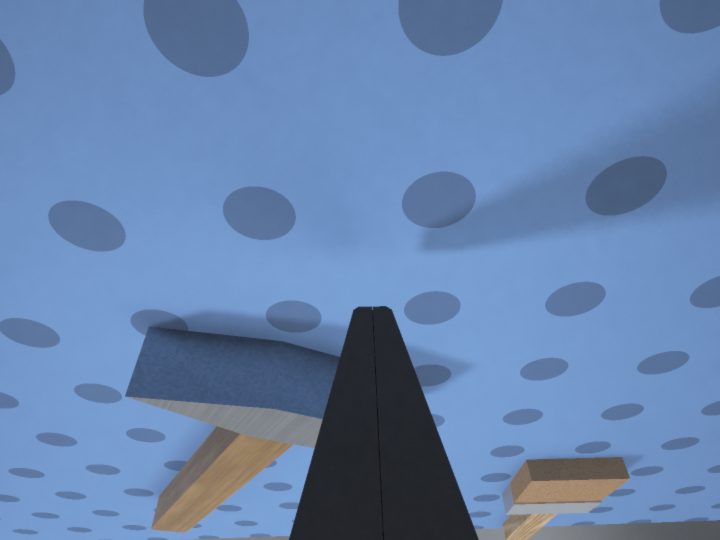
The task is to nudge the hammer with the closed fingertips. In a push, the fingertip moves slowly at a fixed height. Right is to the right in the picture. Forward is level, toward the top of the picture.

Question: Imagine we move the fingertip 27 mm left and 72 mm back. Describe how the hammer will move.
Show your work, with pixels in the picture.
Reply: The push goes from (372, 313) to (297, 423).
In the picture, it goes mostly down.
The center of mass is at (291, 409). Projected to the push's height, it's at (290, 425).
The push's line passes through the center of mass.
Pushing down, through the center of mass, slides it with almost no turn.
Answer: It slides along with almost no turn.
